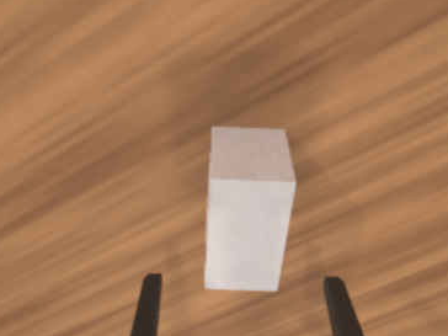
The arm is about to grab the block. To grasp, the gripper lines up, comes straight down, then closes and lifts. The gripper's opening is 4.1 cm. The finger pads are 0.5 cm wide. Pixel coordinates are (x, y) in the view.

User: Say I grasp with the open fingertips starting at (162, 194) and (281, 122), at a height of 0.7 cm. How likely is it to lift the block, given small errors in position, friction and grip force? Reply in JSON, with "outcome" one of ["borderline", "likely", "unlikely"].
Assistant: {"outcome": "unlikely"}
